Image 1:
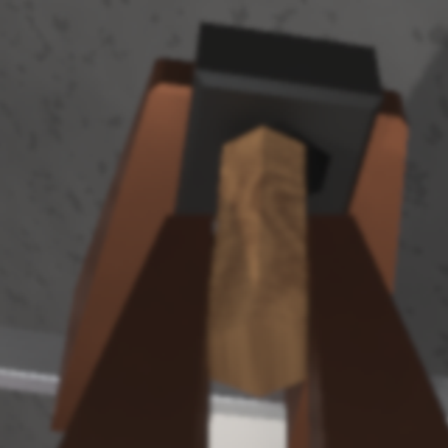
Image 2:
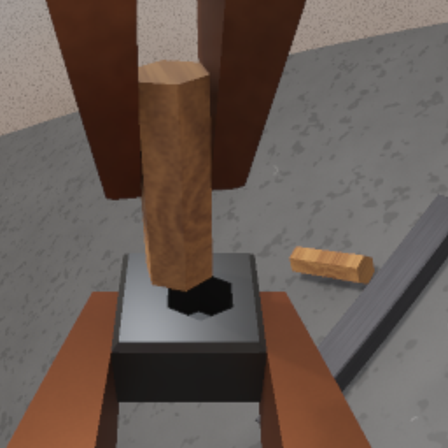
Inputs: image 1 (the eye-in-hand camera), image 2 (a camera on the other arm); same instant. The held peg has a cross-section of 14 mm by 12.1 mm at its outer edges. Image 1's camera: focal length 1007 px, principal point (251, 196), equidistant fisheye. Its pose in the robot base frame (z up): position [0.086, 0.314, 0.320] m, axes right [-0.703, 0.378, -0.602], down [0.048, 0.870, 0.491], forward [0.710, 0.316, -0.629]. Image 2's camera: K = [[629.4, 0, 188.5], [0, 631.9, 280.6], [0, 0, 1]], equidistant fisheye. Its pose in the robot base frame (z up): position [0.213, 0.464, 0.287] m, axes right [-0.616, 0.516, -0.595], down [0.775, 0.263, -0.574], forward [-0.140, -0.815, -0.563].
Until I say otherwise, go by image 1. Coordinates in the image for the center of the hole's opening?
(286, 168)
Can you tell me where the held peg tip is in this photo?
(264, 164)
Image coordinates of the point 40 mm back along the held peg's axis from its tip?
(257, 353)
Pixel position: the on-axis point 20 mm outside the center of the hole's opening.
(289, 255)
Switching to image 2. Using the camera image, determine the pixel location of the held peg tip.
(179, 270)
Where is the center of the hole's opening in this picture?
(200, 295)
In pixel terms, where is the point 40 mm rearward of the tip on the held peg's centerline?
(169, 77)
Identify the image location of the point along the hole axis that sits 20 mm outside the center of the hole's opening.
(201, 211)
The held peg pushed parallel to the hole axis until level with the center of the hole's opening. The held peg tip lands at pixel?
(179, 284)
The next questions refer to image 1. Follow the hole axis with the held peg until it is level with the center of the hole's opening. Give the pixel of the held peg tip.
(264, 149)
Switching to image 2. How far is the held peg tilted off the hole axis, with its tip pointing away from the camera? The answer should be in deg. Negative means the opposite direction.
-3
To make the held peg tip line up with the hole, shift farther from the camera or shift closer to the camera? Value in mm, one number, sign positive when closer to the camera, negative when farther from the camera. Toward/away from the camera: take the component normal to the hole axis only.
3.2
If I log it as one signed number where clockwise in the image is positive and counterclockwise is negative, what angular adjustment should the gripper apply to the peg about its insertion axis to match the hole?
12°
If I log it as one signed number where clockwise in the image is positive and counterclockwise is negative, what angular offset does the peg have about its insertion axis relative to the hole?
-12°
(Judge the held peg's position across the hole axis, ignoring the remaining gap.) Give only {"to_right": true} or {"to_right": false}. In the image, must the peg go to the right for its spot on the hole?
{"to_right": true}
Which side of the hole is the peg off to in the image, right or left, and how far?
Left, 4.2 mm
